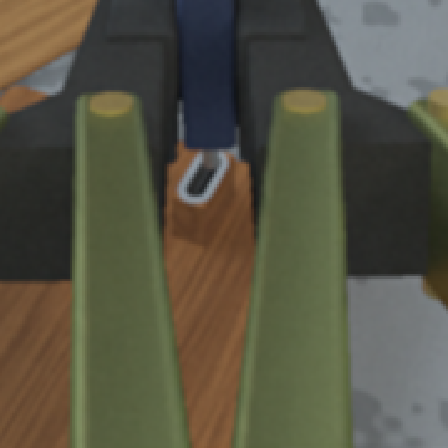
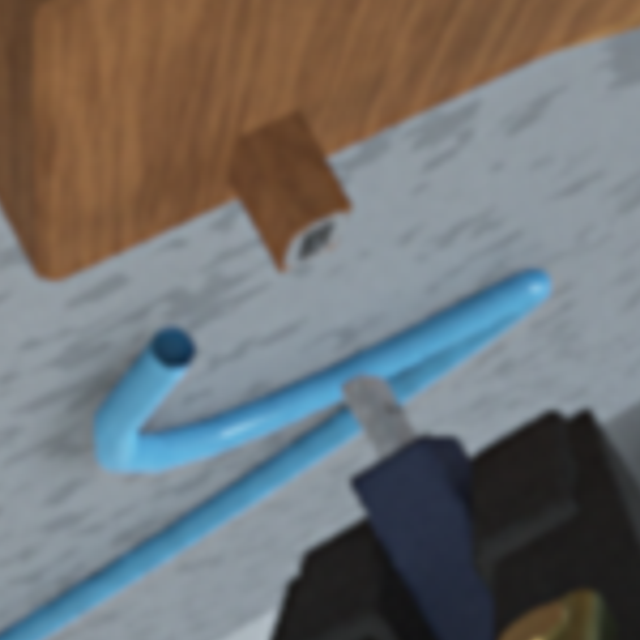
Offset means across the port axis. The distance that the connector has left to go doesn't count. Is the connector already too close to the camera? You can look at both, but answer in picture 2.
Yes
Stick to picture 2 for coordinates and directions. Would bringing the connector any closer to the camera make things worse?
Yes
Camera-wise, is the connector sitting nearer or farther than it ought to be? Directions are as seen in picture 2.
nearer
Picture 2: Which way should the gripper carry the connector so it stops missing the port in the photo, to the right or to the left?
It should carry it to the right.
